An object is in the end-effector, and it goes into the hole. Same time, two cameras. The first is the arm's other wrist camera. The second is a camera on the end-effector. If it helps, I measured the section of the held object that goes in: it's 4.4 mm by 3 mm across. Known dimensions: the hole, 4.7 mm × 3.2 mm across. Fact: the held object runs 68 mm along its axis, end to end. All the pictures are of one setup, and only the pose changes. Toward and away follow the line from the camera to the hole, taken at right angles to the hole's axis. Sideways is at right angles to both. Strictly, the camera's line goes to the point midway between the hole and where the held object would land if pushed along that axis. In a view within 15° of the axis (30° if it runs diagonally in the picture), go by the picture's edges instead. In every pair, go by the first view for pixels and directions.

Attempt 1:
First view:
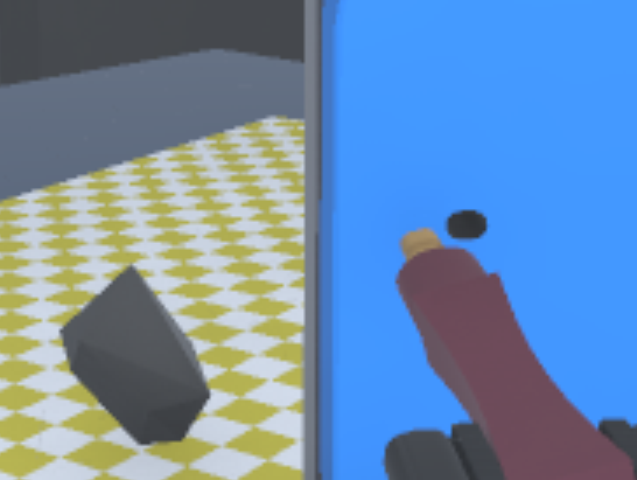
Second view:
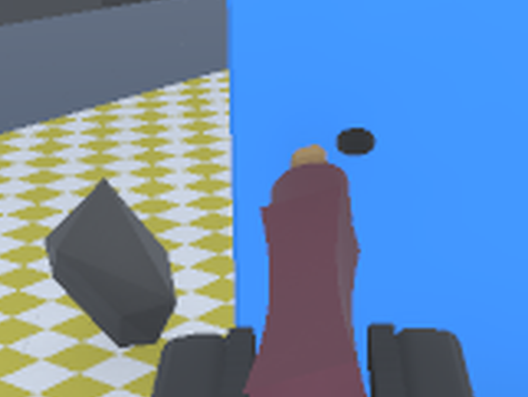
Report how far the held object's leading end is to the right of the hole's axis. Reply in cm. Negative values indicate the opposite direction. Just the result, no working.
-0.57
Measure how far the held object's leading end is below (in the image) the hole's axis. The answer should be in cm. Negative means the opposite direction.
+0.16

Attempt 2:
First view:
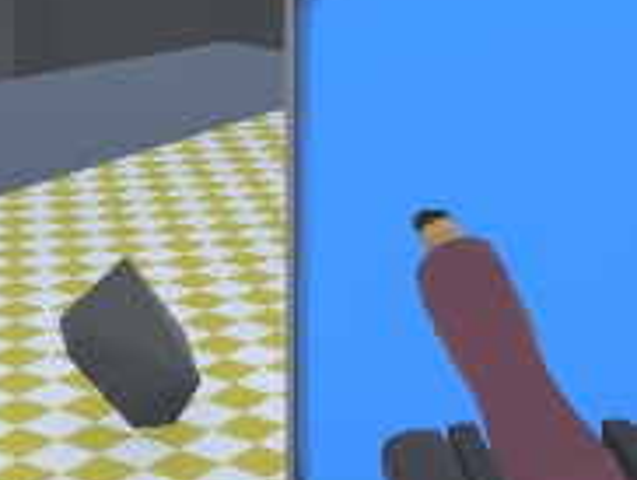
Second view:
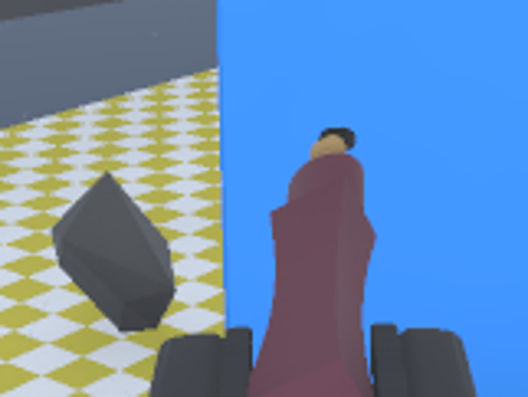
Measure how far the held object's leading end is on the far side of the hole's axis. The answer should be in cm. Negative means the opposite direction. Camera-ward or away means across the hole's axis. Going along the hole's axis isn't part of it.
-0.26

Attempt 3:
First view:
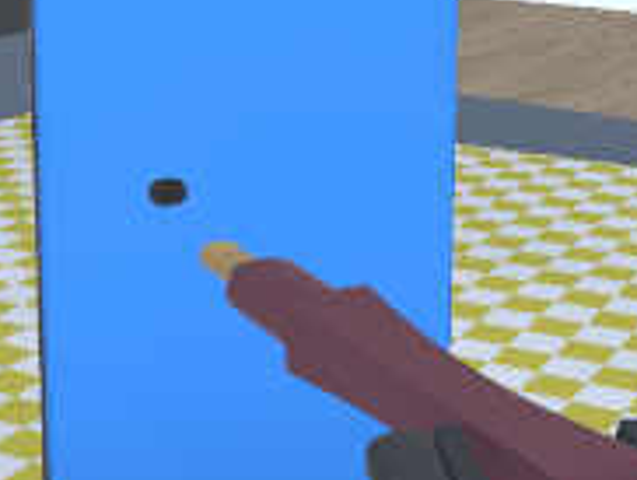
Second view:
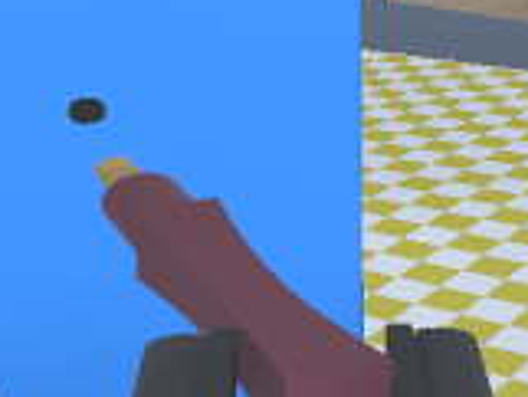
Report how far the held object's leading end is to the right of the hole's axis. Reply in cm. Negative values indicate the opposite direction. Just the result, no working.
+0.27
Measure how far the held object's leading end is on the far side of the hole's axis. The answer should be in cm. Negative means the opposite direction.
+0.39
